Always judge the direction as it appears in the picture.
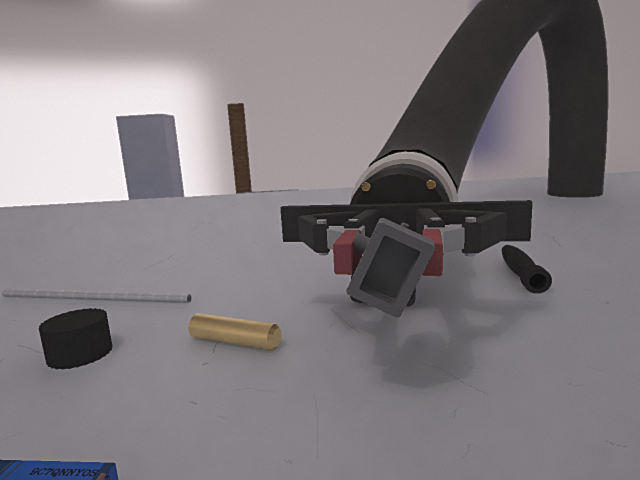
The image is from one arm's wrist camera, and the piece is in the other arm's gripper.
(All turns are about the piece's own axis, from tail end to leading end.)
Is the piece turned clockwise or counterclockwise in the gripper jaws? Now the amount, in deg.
clockwise, 26°

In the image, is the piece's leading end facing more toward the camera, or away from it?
toward
